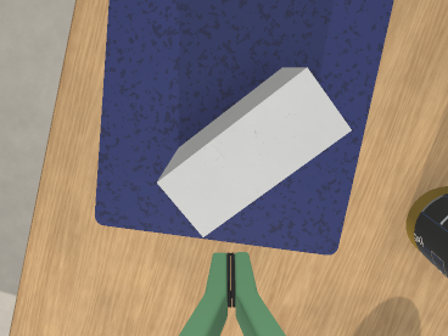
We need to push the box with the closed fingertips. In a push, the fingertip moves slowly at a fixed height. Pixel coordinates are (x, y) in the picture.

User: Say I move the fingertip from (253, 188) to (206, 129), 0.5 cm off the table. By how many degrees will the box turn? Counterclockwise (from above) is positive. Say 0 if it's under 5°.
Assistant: -46
